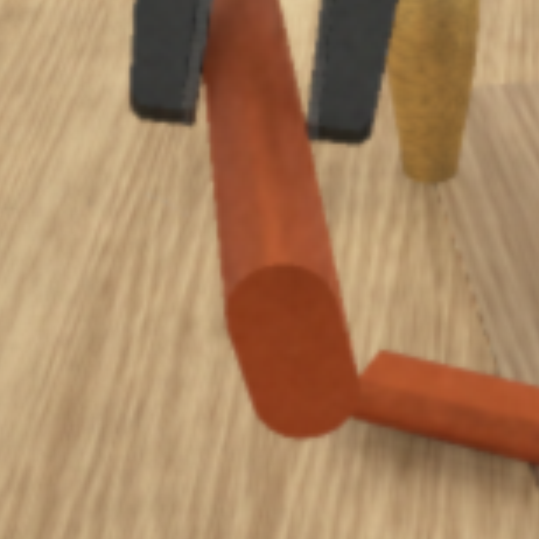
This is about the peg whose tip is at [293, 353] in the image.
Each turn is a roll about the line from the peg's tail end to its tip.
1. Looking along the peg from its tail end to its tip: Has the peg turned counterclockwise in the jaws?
No
